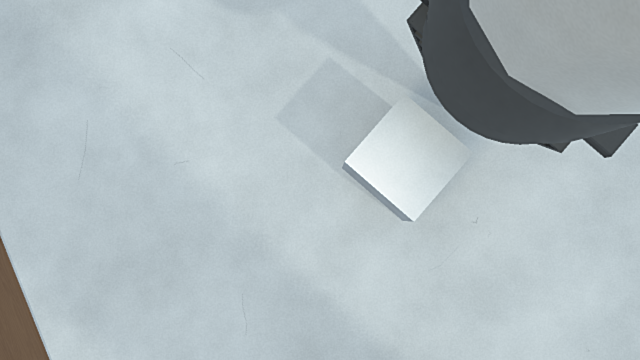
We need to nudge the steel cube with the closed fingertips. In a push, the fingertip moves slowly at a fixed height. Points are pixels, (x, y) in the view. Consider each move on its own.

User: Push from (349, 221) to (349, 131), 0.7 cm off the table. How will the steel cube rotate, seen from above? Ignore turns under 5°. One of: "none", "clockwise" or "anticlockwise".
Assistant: clockwise

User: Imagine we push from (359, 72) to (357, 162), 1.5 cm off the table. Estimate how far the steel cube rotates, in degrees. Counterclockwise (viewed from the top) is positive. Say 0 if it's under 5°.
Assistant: 22

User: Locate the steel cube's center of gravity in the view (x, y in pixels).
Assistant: (403, 160)
